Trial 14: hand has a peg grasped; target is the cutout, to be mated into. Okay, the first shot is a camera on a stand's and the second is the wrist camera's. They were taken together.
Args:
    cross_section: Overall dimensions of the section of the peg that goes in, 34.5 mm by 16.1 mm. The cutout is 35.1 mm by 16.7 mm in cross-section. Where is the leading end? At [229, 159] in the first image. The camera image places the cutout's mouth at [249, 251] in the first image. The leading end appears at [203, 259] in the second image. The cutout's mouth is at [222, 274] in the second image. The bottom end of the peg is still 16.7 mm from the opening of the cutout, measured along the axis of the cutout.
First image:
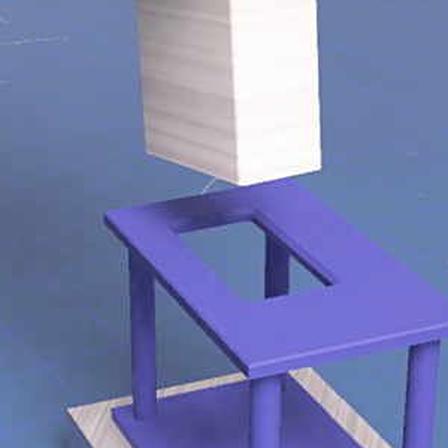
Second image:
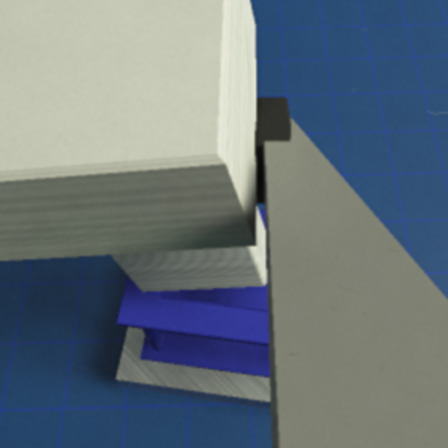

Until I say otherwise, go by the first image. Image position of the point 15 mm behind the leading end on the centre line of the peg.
[224, 75]
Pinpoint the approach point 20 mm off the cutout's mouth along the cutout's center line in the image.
[250, 147]
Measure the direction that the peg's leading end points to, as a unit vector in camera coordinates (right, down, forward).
[0.10, 0.94, 0.33]
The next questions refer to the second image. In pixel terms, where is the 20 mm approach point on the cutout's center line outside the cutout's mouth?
[219, 249]
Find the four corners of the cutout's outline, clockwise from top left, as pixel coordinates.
[170, 240], [283, 254], [278, 310], [159, 294]
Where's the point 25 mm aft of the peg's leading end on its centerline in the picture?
[181, 220]
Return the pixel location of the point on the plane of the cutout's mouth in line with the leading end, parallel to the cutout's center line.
[207, 279]
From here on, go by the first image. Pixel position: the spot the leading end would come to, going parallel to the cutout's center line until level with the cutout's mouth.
[228, 244]
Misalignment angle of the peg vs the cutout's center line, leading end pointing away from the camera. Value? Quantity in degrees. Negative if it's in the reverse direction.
-8
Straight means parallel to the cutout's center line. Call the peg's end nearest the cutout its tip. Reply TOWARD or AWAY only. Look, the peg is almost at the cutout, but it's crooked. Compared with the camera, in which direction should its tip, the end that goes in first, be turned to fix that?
AWAY
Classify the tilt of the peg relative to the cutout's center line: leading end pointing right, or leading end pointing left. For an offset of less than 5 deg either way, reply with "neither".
neither
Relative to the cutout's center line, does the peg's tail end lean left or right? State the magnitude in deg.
Left, 3 deg
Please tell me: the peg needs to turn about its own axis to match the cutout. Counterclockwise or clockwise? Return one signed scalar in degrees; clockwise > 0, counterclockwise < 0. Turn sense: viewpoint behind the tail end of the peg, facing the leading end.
7
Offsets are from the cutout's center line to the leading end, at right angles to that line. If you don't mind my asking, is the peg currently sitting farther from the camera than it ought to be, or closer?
farther
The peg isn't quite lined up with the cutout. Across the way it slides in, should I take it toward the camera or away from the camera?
toward
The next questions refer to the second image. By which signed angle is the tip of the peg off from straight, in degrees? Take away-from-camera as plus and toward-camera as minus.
-3°
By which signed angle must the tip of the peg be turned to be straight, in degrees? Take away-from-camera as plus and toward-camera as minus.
+3°
